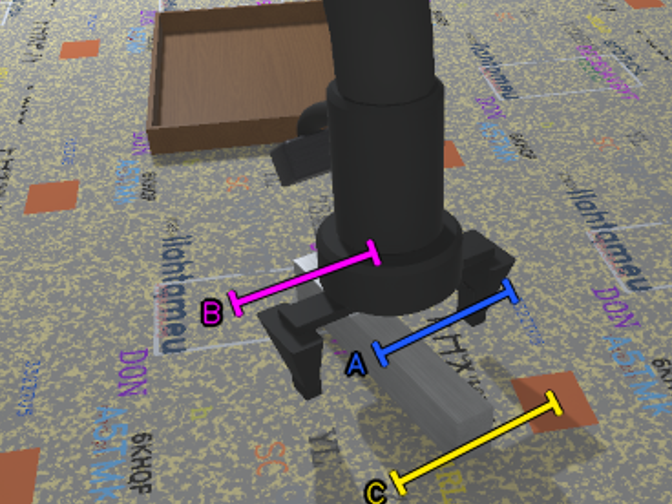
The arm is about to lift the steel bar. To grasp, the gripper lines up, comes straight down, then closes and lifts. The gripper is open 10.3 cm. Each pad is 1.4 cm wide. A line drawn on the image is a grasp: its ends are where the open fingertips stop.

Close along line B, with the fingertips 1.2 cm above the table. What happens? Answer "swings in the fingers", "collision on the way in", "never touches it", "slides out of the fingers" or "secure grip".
swings in the fingers
